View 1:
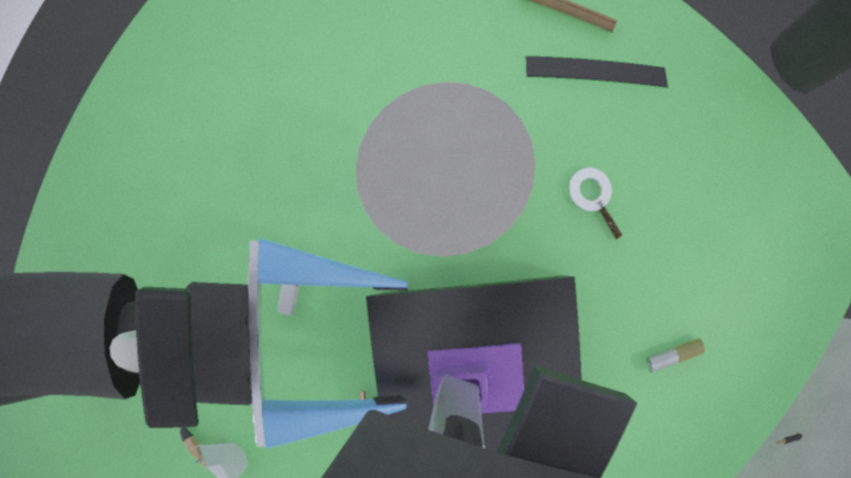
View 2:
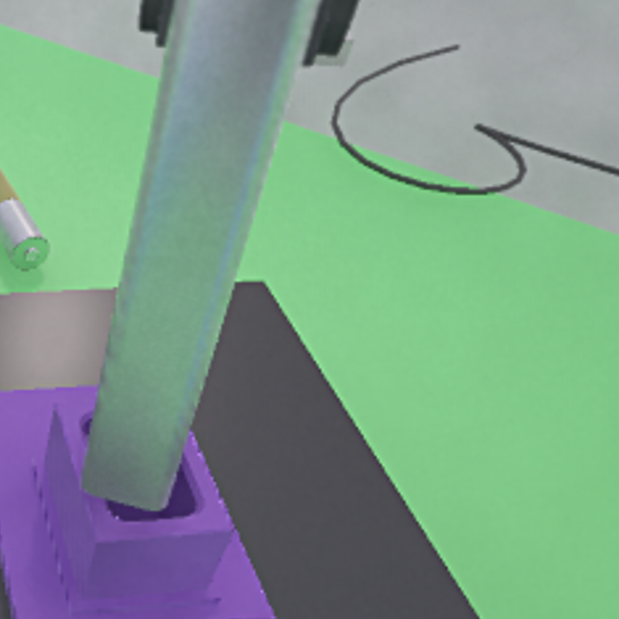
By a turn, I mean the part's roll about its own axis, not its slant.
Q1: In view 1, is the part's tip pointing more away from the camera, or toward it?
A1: Away
